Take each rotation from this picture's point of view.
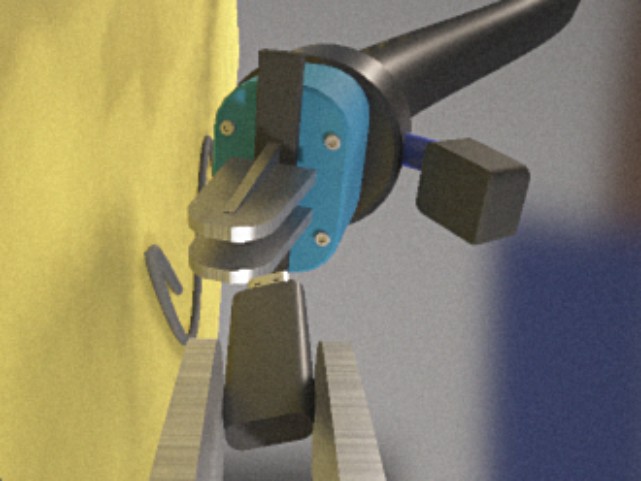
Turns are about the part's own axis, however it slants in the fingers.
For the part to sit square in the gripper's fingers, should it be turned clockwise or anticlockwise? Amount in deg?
15° clockwise
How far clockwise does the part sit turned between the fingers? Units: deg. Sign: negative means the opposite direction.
-15
